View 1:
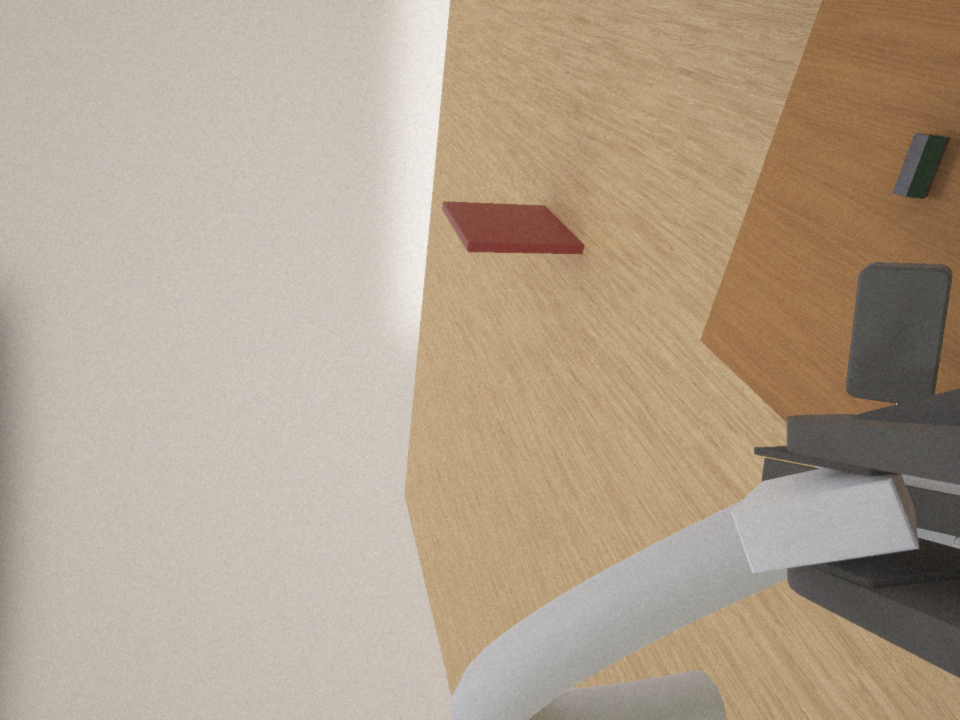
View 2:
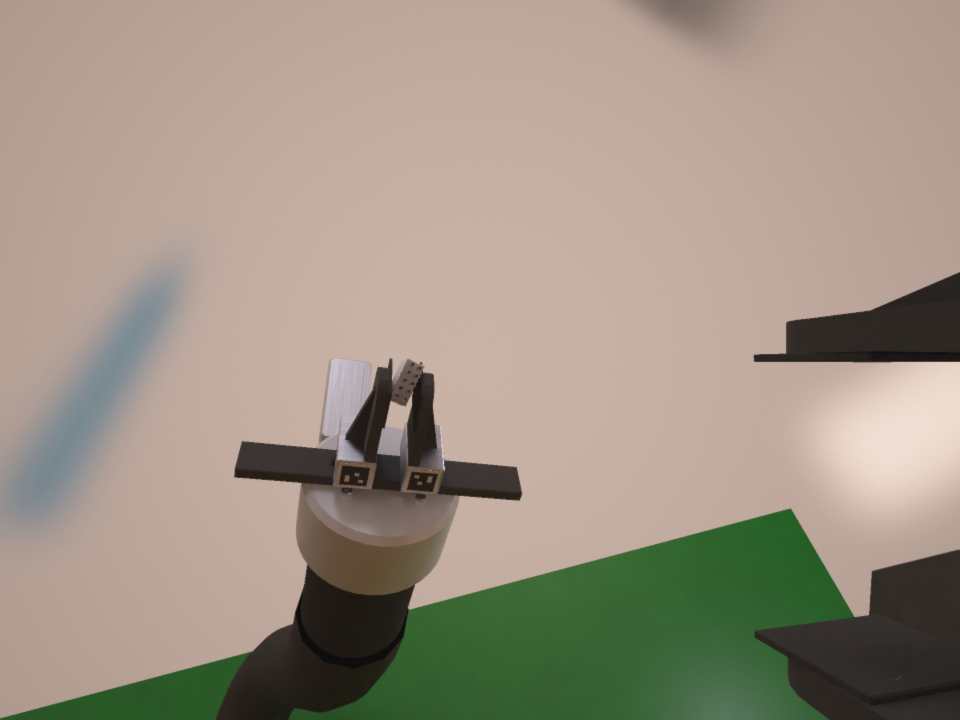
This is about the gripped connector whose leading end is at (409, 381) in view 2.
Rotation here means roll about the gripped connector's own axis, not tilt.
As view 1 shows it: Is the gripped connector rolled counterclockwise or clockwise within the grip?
Counterclockwise
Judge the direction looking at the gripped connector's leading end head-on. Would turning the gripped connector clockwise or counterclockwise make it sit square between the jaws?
Counterclockwise
